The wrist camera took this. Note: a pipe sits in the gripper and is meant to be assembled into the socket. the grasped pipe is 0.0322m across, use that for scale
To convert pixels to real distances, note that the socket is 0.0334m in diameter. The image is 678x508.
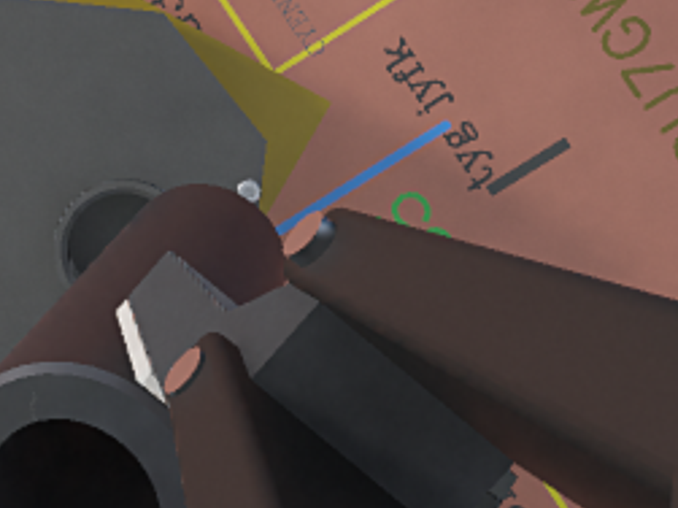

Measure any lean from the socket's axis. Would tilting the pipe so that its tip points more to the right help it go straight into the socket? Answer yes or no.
no

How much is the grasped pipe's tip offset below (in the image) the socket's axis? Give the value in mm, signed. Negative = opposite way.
-19.4

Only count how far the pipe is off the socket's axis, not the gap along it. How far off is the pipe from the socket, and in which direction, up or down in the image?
19.4 mm up

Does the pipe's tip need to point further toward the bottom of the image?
Yes
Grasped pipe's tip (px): [203, 262]
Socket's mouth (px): [125, 251]
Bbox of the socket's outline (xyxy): [67, 194, 183, 308]
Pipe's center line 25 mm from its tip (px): [183, 299]
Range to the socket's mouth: 31.7 cm

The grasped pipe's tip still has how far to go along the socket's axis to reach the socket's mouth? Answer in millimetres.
Hard to tell from nearly end-on: roughly 79 to 111 mm. A look from the side would settle it.
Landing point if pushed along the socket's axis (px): [159, 185]
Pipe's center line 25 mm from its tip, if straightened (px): [222, 296]
